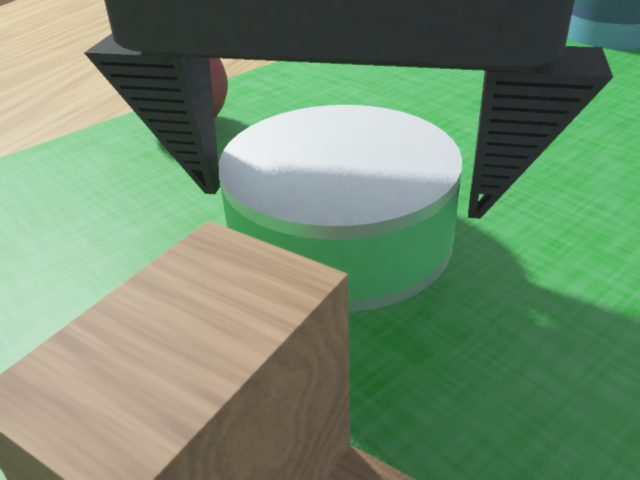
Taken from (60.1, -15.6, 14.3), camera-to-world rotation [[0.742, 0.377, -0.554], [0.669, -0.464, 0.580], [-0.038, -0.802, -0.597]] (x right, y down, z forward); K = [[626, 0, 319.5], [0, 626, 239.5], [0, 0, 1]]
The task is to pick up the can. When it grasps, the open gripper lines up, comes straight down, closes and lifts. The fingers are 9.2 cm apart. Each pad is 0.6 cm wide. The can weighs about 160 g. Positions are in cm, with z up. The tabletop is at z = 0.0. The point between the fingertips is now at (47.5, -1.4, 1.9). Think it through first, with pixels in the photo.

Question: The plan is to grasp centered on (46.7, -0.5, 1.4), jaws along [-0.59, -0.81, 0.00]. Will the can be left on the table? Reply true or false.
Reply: Open fingertips: (214, 212) and (449, 178)
Their height above the table: 1.4 cm
Way in: clear.
The fingers overlap it by 2.1 cm from their tips.
Width at the pads: 8.4 cm
Once gripped, the pads press on it about 5° from head-on.
Weight: about 160 g
Center of mass: (340, 197), 0.7 cm horizontally from the middle of where it's gripped
The pads can hold that.
Answer: false
